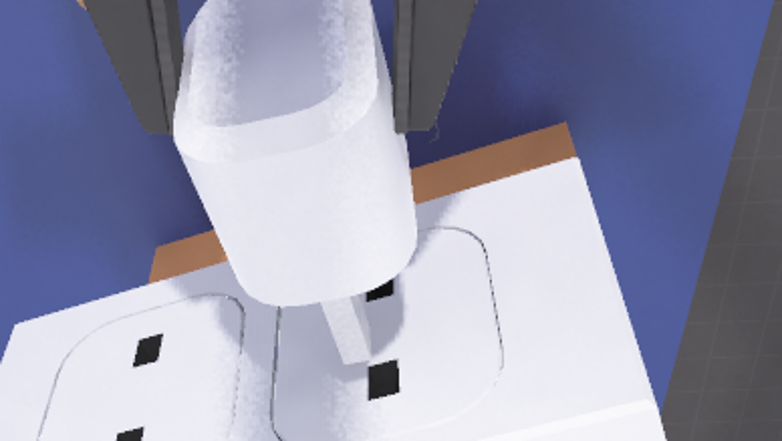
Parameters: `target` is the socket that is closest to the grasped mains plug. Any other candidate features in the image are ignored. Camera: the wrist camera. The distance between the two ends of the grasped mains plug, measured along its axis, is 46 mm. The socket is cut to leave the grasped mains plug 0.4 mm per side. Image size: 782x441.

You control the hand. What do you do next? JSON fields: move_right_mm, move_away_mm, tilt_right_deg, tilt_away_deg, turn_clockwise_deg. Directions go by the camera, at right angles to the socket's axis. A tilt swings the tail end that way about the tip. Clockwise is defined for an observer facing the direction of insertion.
{"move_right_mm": 1.3, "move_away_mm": -1.0, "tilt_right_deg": -5, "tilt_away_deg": 9, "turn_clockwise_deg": 0}
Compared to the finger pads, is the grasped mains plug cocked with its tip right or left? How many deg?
right, 13 deg
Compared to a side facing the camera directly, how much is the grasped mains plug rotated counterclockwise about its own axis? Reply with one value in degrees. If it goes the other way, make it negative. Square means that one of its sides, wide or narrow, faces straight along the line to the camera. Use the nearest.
-11
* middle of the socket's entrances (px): (381, 329)
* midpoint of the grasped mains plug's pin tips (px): (354, 292)
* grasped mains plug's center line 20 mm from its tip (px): (321, 196)
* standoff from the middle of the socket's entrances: 8 mm
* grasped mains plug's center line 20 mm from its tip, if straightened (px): (305, 189)
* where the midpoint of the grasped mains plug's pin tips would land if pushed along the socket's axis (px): (372, 329)
